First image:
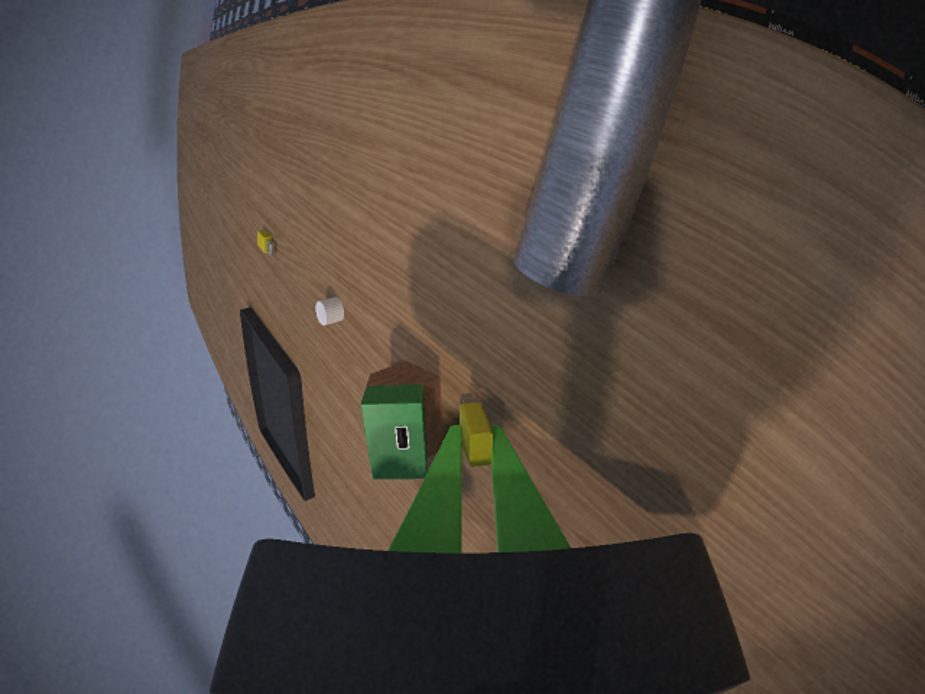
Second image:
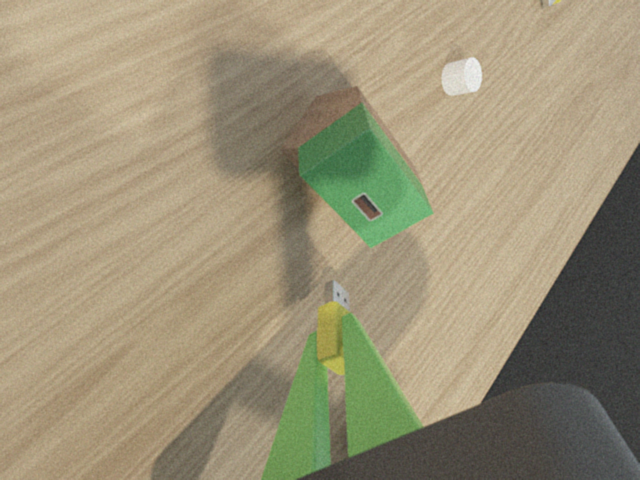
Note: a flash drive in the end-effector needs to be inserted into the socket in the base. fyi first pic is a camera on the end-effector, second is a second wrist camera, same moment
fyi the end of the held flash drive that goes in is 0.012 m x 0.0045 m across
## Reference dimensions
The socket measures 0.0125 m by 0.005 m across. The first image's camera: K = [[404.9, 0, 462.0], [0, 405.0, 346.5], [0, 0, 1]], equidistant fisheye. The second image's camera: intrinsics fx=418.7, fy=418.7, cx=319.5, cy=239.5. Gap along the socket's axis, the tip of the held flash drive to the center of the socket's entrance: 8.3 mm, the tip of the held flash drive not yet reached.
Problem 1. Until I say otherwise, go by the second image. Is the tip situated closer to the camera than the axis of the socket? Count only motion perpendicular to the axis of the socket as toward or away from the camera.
No

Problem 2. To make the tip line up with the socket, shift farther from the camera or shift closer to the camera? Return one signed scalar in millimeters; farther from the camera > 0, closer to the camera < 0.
-33.9

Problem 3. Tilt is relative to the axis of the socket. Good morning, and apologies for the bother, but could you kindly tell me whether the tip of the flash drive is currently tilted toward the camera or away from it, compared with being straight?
Toward

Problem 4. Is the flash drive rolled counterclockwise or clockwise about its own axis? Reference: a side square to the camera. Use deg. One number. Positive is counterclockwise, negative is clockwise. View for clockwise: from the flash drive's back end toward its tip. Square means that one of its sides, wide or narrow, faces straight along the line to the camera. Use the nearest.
34

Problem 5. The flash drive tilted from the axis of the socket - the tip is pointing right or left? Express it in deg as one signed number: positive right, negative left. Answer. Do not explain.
5

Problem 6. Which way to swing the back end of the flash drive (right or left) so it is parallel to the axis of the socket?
Right
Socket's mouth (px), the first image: (402, 437)
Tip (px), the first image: (465, 405)
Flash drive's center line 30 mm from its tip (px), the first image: (478, 443)
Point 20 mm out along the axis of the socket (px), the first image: (399, 462)
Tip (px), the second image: (337, 288)
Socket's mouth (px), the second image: (367, 207)
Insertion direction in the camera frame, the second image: [-0.06, -0.69, 0.73]
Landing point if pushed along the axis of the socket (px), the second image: (335, 273)
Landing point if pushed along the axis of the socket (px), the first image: (464, 396)
